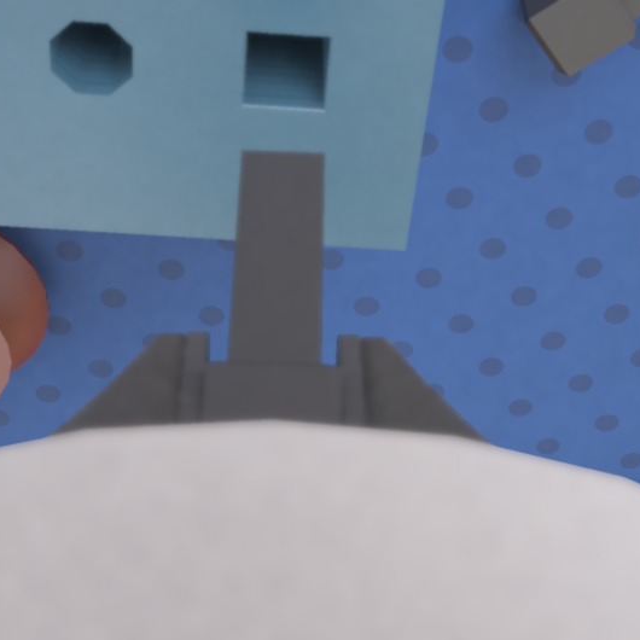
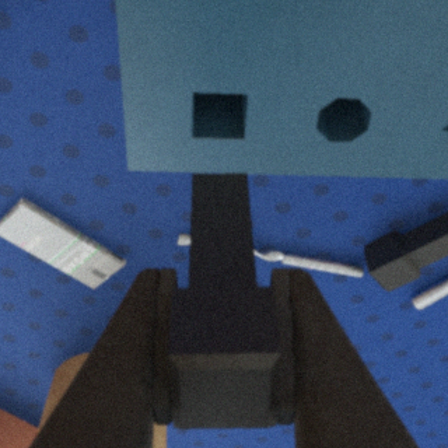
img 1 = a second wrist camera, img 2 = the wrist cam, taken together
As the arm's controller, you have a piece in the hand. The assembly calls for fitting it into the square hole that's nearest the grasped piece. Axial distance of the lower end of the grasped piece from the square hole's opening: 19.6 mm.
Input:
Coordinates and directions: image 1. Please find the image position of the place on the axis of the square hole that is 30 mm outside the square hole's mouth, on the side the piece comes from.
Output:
(280, 248)
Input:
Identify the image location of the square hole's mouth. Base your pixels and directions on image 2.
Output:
(219, 117)
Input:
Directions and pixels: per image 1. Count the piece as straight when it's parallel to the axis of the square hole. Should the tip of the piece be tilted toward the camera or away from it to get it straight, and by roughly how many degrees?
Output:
Away from the camera, 9°
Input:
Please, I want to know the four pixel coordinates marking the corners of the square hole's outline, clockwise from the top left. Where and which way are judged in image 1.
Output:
(246, 32), (330, 38), (323, 110), (242, 105)
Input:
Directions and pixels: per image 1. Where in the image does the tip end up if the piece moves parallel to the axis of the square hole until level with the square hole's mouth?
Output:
(285, 73)
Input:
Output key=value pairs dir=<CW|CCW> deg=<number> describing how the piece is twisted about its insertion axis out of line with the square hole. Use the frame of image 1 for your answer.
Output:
dir=CCW deg=2
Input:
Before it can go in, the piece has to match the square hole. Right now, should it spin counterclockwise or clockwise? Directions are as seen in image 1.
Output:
clockwise
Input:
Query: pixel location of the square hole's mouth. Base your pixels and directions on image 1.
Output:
(286, 72)
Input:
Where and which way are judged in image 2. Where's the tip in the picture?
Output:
(220, 196)
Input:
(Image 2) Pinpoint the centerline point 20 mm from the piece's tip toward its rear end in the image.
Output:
(222, 288)
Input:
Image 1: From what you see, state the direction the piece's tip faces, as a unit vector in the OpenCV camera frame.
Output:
[0.01, -0.78, 0.63]
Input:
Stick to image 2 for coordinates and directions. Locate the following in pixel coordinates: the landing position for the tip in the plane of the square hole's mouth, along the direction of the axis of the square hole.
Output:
(219, 116)
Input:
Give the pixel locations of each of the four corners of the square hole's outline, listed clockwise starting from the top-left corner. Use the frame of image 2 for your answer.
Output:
(192, 93), (247, 94), (244, 139), (192, 138)
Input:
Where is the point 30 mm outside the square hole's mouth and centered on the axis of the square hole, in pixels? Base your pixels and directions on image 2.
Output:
(220, 249)
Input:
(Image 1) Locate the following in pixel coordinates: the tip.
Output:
(282, 181)
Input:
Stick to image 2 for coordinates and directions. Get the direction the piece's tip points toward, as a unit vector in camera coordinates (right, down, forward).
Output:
[-0.02, -0.59, 0.81]
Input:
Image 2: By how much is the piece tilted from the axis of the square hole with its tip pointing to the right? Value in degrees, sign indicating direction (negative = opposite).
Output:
-1
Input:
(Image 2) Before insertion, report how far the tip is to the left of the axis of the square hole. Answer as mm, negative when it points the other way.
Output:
0
